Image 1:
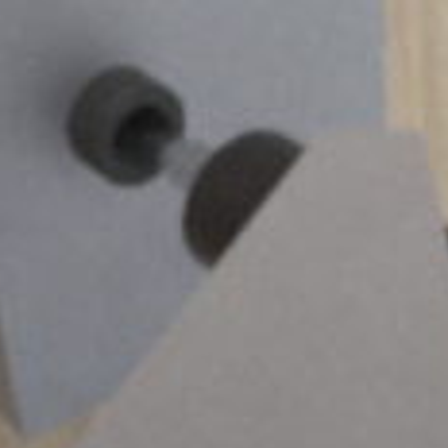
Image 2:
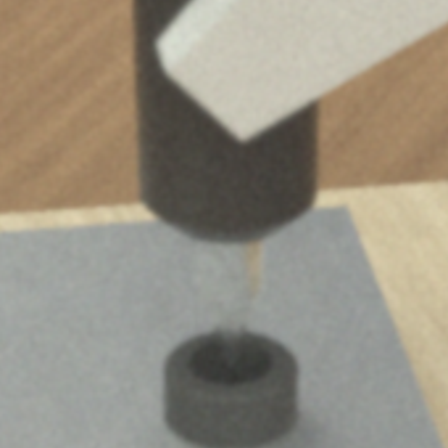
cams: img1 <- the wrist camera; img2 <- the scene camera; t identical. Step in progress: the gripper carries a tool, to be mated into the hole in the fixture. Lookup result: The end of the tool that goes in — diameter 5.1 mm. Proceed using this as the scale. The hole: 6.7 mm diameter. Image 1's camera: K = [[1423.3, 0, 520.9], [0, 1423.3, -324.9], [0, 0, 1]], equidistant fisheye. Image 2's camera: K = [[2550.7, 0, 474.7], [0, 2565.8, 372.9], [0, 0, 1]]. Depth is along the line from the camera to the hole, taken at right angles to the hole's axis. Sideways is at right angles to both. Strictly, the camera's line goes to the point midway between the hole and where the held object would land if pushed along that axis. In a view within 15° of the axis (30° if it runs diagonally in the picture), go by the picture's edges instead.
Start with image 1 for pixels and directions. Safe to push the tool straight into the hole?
Yes. It's lined up and straight, so push it straight in.
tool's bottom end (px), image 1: [143, 133]
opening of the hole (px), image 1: [142, 137]
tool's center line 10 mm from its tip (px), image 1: [208, 177]
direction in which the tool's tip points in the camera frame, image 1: [-0.75, -0.15, 0.64]
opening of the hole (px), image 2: [230, 362]
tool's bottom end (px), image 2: [231, 364]
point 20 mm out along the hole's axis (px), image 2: [227, 134]
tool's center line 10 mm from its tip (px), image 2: [229, 252]
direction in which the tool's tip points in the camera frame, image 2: [-0.04, 0.85, 0.53]
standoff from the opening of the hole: 0.2 mm
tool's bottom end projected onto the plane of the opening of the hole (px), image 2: [231, 365]
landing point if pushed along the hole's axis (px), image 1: [142, 133]
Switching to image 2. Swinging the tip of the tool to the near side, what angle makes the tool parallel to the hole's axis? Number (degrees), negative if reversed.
0
